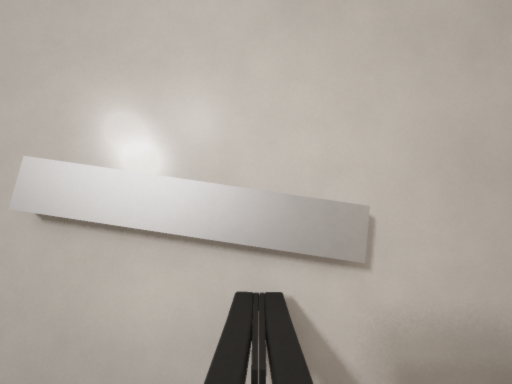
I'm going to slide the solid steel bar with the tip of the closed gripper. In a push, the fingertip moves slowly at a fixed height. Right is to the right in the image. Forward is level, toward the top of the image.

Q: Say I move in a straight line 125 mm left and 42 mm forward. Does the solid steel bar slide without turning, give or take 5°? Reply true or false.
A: true
